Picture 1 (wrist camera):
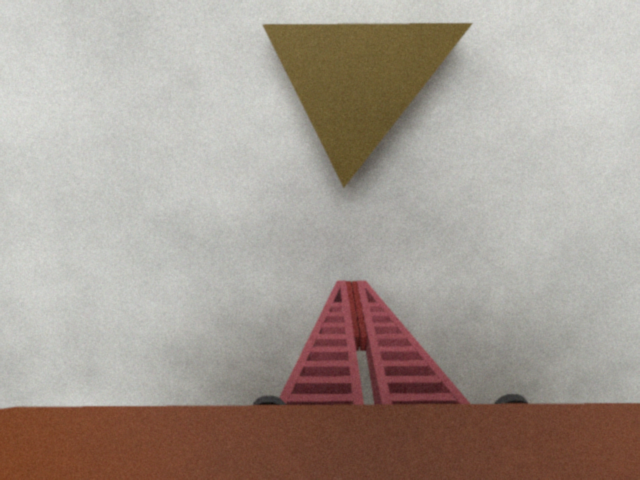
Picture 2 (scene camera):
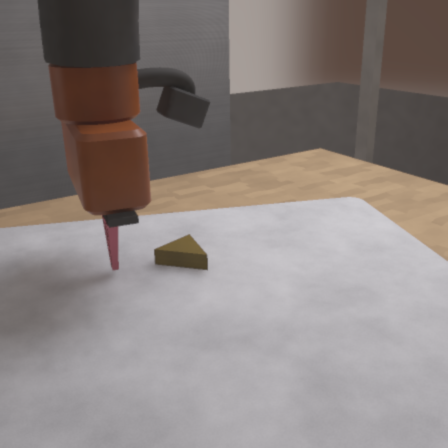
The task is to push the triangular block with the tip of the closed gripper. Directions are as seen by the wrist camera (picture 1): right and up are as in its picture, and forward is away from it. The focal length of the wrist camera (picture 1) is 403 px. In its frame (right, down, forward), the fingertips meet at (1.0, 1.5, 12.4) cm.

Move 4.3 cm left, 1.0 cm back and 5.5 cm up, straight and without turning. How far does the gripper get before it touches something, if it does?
About 3.1 cm
